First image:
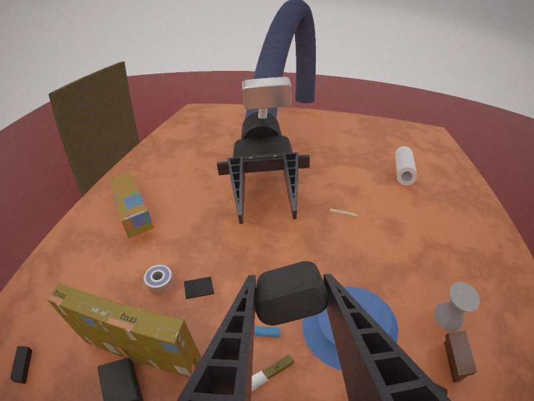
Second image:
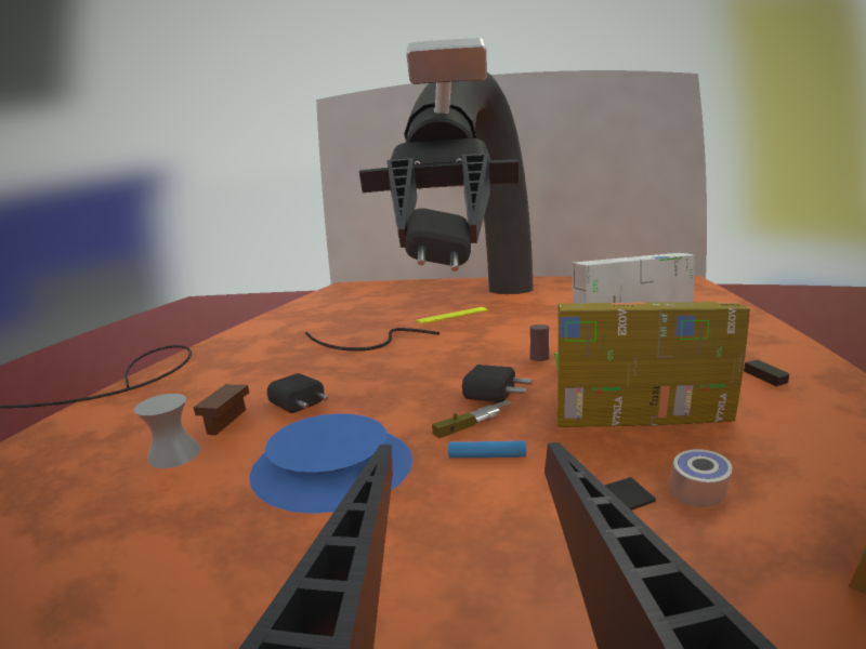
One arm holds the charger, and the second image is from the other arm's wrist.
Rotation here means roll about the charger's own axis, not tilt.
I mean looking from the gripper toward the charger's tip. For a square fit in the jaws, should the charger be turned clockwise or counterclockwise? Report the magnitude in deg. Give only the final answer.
clockwise, 17°
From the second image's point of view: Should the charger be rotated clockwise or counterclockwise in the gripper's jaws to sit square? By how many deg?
counterclockwise, 17°
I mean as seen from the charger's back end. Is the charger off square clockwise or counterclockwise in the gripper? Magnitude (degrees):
counterclockwise, 17°
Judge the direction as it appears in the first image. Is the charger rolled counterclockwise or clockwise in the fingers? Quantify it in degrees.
counterclockwise, 17°
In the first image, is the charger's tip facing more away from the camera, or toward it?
away
